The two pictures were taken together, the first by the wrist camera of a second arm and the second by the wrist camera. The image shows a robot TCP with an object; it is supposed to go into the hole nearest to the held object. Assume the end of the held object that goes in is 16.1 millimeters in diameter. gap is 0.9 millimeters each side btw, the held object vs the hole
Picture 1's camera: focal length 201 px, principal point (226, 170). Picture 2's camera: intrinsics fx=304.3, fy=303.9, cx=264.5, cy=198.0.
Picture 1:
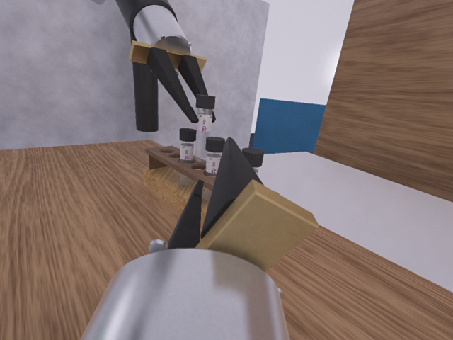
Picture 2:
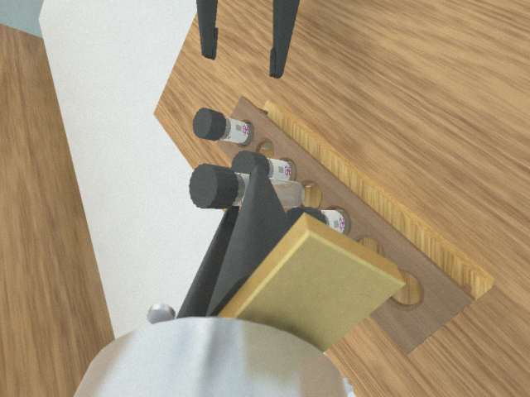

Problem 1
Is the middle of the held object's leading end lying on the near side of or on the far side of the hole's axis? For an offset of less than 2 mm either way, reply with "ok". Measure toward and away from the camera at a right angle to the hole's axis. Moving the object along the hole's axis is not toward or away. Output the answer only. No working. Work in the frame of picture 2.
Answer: far side
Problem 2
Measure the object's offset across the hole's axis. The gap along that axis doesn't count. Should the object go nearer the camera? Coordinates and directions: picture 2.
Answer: Yes
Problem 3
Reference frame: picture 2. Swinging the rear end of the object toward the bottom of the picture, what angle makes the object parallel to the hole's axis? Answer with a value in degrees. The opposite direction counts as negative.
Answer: 2
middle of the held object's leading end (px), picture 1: (201, 159)
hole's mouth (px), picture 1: (198, 166)
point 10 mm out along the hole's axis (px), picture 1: (199, 158)
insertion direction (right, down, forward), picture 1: [-0.11, 0.93, 0.35]
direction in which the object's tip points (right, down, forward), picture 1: [-0.11, 0.92, 0.37]
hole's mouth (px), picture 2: (307, 196)
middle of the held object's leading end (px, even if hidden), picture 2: (294, 194)
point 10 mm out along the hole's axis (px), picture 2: (298, 196)
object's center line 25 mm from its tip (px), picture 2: (269, 192)
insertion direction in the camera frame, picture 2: [0.64, 0.02, 0.77]
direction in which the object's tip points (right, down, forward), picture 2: [0.64, 0.04, 0.76]
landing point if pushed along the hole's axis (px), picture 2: (303, 195)
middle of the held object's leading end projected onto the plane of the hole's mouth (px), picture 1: (201, 167)
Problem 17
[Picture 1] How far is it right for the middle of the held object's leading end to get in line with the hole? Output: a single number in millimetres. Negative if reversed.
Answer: -2.9
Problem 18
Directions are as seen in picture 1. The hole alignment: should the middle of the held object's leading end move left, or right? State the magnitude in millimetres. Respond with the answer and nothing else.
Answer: 2.9 mm left
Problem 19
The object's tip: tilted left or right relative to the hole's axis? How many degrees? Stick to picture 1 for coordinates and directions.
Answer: 0°
